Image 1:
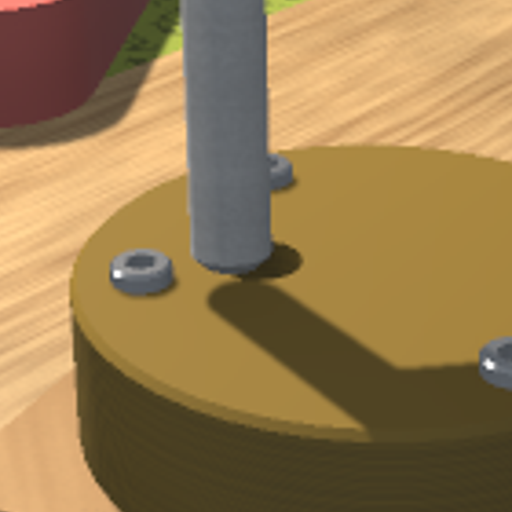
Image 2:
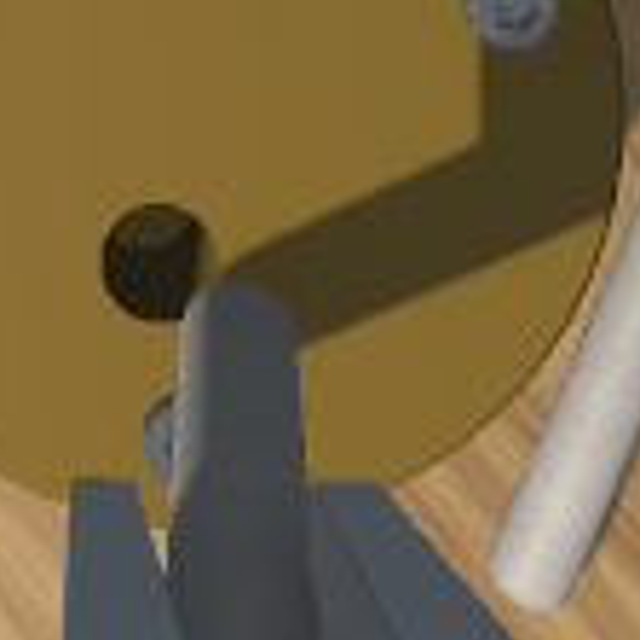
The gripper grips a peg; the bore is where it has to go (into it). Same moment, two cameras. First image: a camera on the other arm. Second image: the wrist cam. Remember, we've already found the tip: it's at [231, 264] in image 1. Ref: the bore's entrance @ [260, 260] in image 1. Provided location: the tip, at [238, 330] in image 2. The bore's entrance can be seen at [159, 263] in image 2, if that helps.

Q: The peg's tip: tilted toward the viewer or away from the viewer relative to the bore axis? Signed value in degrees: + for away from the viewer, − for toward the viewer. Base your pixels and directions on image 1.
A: -7
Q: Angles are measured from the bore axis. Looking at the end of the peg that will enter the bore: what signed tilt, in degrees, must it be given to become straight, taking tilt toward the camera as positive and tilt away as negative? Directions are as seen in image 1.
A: -7°
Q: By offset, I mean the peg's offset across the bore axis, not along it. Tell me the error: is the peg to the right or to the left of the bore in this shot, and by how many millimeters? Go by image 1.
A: To the left, 3.0 millimeters
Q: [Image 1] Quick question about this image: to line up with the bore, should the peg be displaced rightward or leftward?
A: It should be displaced rightward.
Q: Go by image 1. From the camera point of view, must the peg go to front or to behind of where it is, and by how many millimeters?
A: To behind, 6.1 mm
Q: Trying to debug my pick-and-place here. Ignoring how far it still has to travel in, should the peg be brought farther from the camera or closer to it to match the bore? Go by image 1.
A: Farther
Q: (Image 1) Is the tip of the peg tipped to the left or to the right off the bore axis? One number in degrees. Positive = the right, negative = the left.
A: +1
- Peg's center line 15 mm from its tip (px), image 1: [227, 125]
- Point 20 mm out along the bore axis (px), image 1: [258, 88]
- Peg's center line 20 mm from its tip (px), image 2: [239, 453]
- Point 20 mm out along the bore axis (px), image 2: [186, 376]
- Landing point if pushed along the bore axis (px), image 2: [233, 315]
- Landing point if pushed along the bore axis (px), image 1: [232, 287]
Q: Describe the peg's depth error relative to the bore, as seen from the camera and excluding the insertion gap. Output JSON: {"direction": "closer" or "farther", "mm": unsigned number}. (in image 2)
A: {"direction": "farther", "mm": 5.2}
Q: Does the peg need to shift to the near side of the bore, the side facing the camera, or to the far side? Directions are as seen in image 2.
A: near
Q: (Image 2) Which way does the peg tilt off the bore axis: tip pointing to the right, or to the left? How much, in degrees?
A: 7 degrees right
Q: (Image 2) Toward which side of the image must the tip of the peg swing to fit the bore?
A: Left
